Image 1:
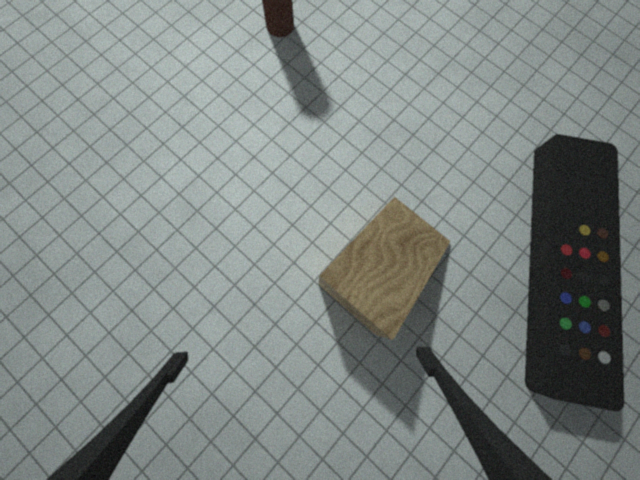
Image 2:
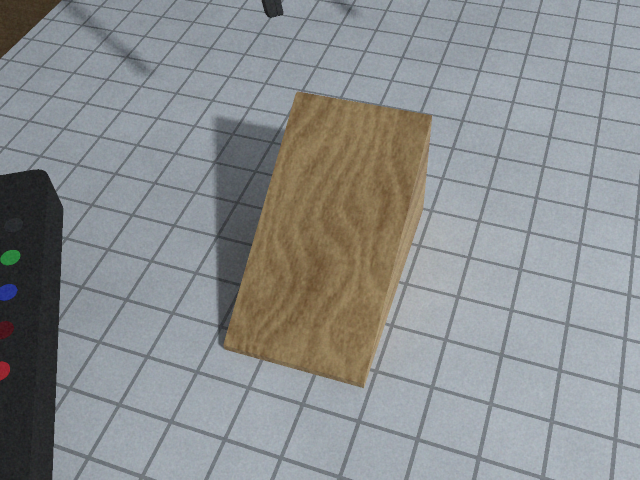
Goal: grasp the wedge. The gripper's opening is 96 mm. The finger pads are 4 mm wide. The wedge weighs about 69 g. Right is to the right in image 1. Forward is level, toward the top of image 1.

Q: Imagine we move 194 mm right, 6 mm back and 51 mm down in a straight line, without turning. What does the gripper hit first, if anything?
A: Nothing
